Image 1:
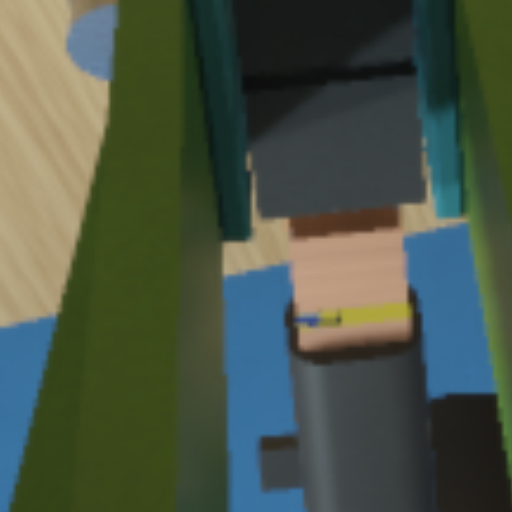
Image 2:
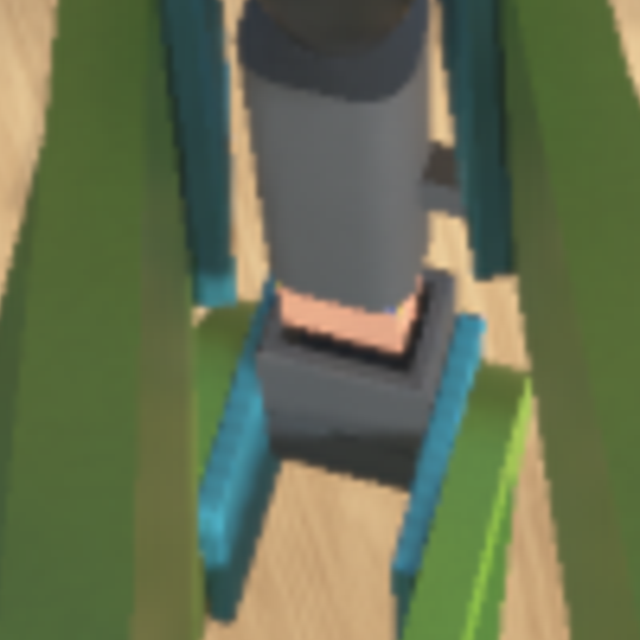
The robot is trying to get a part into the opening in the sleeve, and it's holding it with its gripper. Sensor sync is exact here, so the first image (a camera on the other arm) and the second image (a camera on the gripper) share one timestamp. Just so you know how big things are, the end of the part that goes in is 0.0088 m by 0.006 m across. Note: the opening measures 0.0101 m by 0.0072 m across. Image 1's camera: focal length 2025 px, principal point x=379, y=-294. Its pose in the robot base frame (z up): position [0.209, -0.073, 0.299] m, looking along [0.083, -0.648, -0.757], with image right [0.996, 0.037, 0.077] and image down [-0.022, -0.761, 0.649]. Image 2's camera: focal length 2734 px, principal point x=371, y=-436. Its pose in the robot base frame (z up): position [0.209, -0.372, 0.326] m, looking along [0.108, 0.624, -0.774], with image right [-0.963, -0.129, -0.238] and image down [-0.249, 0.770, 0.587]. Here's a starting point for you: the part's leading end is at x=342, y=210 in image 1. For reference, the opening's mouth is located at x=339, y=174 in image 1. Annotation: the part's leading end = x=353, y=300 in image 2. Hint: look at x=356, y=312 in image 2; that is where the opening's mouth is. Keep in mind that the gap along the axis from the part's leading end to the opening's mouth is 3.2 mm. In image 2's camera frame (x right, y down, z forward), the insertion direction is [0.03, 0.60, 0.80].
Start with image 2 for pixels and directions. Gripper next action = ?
It's lined up and straight, so guide it straight in.
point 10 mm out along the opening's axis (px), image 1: x=349, y=275
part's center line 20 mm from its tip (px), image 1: x=361, y=404
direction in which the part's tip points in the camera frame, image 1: [-0.07, -0.91, -0.42]
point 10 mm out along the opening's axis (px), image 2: x=352, y=259
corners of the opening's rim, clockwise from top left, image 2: x=304, y=251, x=435, y=283, x=410, y=375, x=277, y=341
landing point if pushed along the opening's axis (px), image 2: x=355, y=317
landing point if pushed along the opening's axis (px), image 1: x=339, y=177

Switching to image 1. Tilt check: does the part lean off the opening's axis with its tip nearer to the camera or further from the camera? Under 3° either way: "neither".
neither
